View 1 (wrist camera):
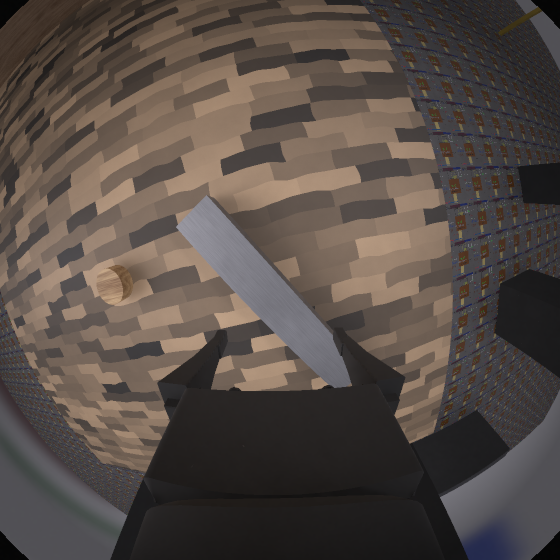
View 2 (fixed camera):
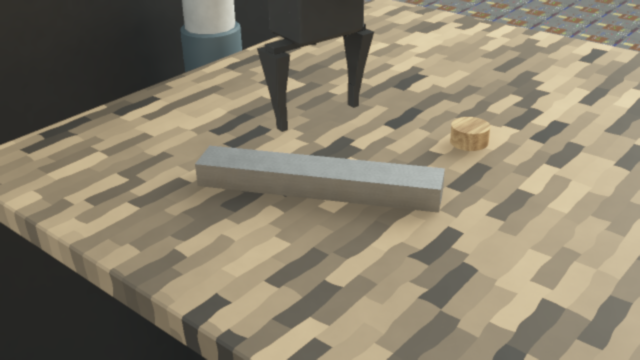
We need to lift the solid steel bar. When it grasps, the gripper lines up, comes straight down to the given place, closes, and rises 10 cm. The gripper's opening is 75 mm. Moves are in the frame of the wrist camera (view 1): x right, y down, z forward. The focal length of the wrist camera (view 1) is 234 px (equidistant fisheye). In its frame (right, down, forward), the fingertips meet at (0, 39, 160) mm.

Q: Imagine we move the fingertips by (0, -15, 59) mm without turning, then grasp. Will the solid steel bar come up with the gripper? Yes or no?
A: No

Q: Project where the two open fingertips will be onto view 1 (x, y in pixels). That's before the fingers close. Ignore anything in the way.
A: (241, 306) and (319, 304)

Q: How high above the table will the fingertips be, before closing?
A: 16 mm
